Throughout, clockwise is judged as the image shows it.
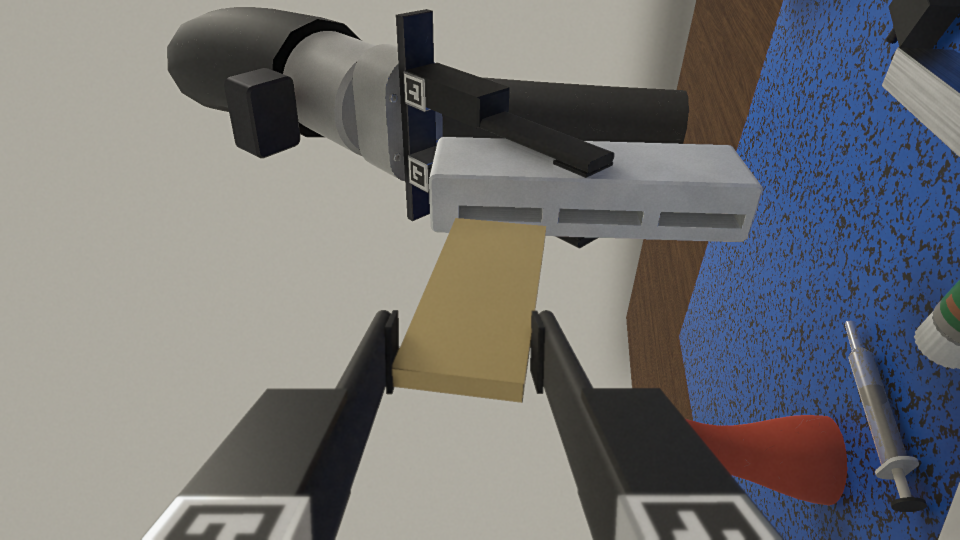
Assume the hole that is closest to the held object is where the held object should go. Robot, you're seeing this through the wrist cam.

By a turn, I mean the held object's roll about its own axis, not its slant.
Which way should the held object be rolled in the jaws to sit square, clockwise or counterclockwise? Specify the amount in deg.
0 deg
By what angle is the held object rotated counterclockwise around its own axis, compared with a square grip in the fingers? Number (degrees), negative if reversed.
0
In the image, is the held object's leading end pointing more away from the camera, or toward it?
Away
